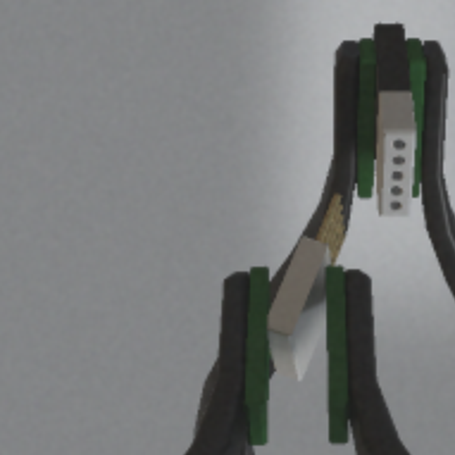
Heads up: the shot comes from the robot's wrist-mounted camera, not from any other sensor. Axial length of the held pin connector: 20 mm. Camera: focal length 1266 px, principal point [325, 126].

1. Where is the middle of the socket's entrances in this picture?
[397, 176]

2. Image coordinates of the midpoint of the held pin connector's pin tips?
[340, 216]

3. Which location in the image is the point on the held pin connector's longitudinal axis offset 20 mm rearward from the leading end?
[283, 353]

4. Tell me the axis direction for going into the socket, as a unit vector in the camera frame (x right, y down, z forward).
[-0.01, -0.61, 0.79]

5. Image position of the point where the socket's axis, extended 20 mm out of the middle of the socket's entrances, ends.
[407, 287]

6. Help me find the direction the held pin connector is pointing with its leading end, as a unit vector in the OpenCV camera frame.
[0.35, -0.80, 0.49]

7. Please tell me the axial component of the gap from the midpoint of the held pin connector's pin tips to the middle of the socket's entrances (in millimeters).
2.0 mm

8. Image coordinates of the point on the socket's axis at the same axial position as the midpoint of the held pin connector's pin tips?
[397, 186]

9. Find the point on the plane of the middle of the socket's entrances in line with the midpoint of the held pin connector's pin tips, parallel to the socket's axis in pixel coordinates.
[340, 205]

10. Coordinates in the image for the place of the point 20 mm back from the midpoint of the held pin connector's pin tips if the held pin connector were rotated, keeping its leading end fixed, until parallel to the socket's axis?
[344, 330]

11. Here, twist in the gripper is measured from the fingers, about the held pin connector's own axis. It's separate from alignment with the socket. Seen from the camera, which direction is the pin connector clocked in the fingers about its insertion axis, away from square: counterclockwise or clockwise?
counterclockwise

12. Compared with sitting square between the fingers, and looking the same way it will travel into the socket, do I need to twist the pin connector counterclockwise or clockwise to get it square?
clockwise

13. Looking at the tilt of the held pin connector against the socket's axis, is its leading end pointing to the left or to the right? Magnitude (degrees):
Right, 22°

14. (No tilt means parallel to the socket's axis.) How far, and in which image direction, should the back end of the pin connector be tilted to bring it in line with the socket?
22° to the right

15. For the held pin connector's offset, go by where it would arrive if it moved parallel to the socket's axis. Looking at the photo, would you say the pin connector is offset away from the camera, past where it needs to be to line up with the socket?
Yes

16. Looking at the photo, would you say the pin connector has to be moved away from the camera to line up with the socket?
No

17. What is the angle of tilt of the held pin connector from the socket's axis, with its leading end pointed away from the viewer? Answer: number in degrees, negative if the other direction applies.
-19

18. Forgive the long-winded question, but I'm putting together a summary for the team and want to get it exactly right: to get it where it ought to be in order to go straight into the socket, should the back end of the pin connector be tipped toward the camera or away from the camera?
Toward
